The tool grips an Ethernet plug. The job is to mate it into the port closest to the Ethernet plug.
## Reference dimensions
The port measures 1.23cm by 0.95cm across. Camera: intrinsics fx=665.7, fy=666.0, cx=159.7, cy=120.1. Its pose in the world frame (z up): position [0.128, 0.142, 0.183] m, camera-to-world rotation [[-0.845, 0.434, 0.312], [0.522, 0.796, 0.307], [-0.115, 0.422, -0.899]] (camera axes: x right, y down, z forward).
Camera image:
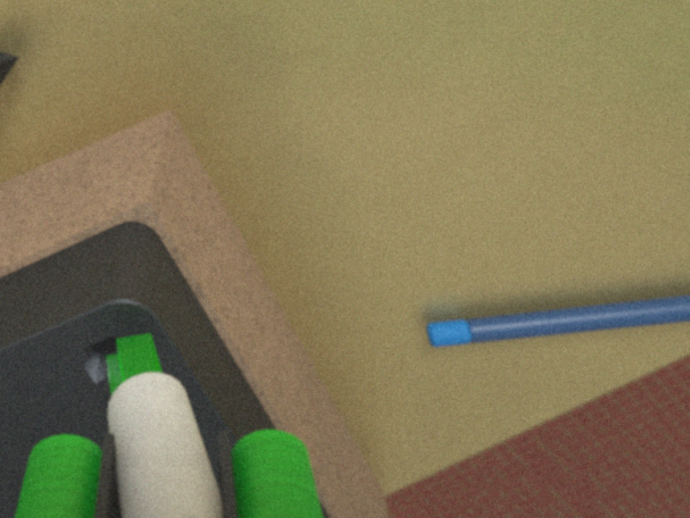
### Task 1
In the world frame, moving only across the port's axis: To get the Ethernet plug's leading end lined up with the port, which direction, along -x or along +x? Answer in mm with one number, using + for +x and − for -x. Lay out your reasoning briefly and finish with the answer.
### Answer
Move right ≈ -4.3 mm, along [-0.79, 0.60, -0.09]
Move farther from the camera ≈ 5.7 mm, along [0.60, 0.80, 0.06]
x: -4.3 × -0.79 + 5.7 × 0.6 = 6.8 mm
So: 6.8
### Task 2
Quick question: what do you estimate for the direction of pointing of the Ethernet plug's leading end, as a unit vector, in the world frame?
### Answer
[0.34, 0.00, -0.94]
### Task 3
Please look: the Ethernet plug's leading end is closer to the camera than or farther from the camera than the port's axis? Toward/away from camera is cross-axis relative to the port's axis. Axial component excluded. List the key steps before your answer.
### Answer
Leading end at (135, 361), port at (113, 363)
Gap along the axis ≈ 5.2 mm
Pushed straight in, it lands at (136, 343)
Its miss has a component of 22.4 px closer to the camera
Scale that way ≈ 3.94 px/mm
Offset = 22.4 / 3.94 = 5.7 mm
So: Closer
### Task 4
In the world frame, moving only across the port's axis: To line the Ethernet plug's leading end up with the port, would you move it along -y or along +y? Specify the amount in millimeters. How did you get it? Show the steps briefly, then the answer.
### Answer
Move right ≈ -4.3 mm, along [-0.79, 0.60, -0.09]
Move farther from the camera ≈ 5.7 mm, along [0.60, 0.80, 0.06]
y: -4.3 × 0.6 + 5.7 × 0.8 = 2.0 mm
So: +y, 2.0 mm
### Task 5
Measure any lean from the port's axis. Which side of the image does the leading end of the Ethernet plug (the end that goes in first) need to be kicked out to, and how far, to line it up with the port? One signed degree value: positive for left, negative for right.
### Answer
-11°
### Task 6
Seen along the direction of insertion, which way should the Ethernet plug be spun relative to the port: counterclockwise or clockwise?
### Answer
It should be spun counterclockwise.
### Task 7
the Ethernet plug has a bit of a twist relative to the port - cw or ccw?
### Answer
cw
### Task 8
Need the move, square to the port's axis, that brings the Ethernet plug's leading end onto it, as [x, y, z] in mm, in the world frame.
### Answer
[6.8, 2.0, 0.7]
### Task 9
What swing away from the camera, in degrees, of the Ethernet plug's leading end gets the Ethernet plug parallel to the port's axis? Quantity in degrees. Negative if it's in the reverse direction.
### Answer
-8
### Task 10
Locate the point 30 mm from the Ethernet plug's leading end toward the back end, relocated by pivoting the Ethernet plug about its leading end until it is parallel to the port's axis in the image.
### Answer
(125, 503)
